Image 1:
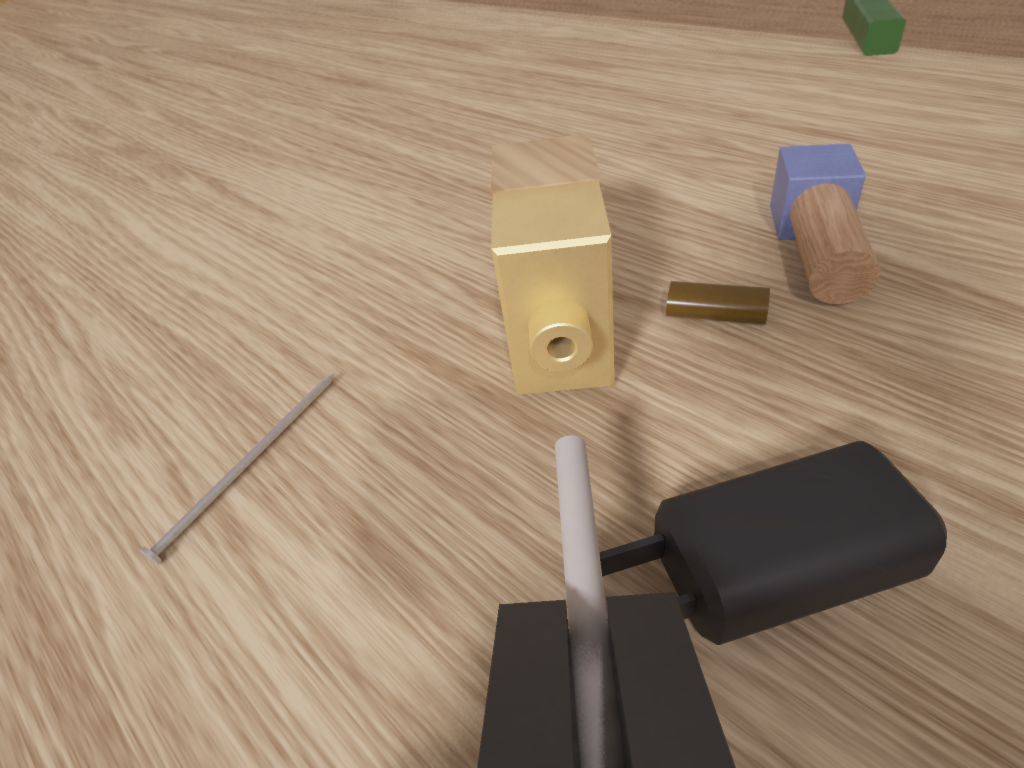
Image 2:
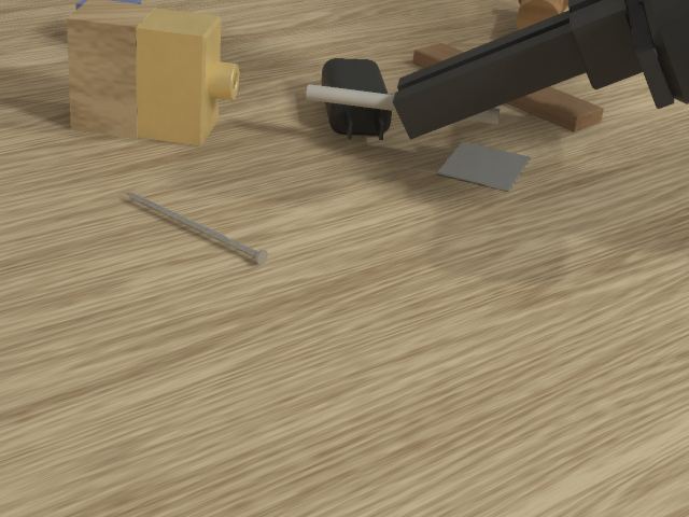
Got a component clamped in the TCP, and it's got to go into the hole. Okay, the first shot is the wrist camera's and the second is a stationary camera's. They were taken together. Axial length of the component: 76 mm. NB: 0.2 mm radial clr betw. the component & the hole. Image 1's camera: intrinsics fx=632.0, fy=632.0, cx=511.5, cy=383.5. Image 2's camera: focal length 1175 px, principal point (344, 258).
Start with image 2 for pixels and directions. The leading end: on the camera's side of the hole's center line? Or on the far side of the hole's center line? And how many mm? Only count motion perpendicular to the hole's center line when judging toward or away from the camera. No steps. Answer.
Camera's side, 0.1 mm
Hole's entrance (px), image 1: (561, 349)
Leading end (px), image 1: (570, 445)
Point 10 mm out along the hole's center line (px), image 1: (564, 379)
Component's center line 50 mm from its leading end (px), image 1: (598, 721)
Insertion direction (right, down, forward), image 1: [-0.01, -0.69, 0.73]
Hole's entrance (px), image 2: (235, 82)
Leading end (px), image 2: (307, 91)
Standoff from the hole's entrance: 29.1 mm
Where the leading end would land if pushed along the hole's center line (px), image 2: (235, 82)
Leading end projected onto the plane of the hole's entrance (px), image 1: (560, 349)
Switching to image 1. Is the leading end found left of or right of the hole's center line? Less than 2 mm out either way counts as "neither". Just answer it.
neither
